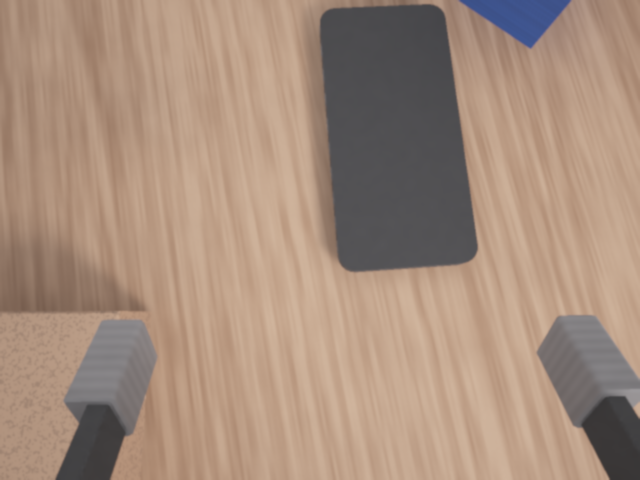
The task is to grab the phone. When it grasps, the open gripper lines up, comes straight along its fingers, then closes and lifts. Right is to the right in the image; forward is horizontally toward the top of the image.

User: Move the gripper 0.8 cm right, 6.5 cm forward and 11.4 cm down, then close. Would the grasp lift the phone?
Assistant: No

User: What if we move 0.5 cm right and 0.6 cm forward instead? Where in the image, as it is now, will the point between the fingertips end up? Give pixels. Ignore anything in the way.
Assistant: (373, 309)
